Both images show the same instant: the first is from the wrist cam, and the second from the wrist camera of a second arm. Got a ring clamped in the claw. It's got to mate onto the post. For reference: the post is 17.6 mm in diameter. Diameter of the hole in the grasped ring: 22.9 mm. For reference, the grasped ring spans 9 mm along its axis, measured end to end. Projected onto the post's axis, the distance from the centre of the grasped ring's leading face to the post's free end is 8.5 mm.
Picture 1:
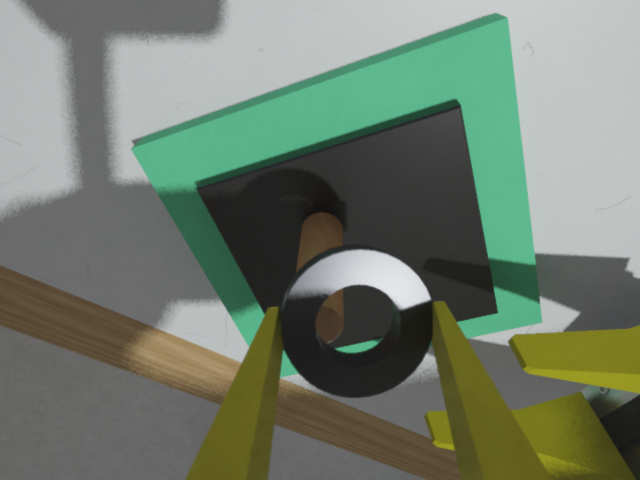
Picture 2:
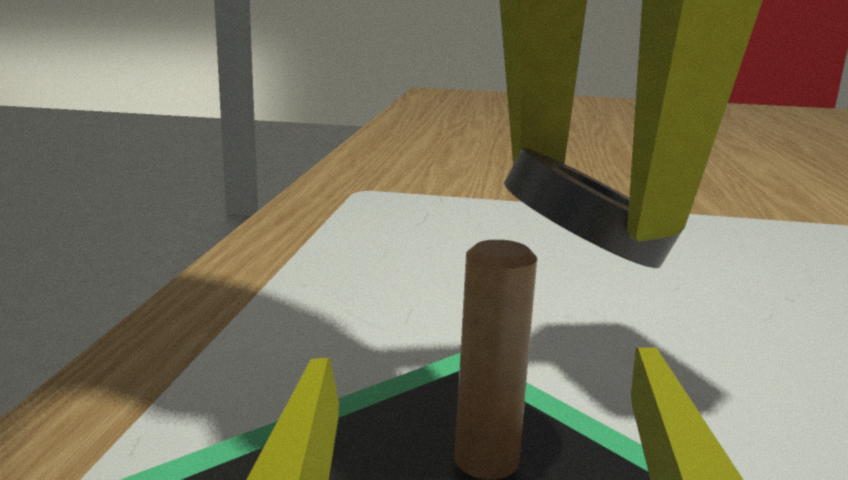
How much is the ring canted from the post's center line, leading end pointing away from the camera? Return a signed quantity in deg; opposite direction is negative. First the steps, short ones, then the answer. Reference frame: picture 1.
Leading end at (353, 314)
10 mm back along its center line: (358, 326)
If it were straight, that would be at (354, 340)
The difference has a component of 11.0 px nearer to the camera
At about 2.74 px/mm, that's 11.0 / 2.74 = 4.0 mm
Its back end leans asin(4.0 / 10) = 24° that way, so its leading end points further from the camera
=> 24
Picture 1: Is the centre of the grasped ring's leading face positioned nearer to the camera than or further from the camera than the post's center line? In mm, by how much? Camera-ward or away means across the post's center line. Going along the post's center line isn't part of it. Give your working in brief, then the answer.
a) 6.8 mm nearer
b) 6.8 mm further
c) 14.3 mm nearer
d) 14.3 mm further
Picture 1: leading end at (353, 314), post at (316, 329)
Picture 2: leading end at (580, 223), post at (502, 248)
Let g be the gap along the axis, d the offset away from picture 1's camera, and s the offset to the right in picture 1
s ≈ 11.2 mm
In picture 1 it looks -4.8 mm out along the axis: 0.7 g + 0.72 d - 0.04 s = -4.8
In picture 2 it looks 7.0 mm out along the axis: 0.95 g - 0.15 d - 0.29 s = 7.0
Solving: g = 8.5 mm, d = -14.3 mm
=> c
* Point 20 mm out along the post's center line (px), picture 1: (312, 379)
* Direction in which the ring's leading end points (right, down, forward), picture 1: [-0.07, -0.16, 0.99]
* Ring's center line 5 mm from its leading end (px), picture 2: (591, 205)
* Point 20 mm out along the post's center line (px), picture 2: (507, 168)
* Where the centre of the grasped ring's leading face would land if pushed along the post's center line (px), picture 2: (577, 257)
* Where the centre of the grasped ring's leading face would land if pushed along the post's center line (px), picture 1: (352, 295)
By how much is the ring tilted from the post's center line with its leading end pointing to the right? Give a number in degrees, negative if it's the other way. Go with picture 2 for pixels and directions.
-23
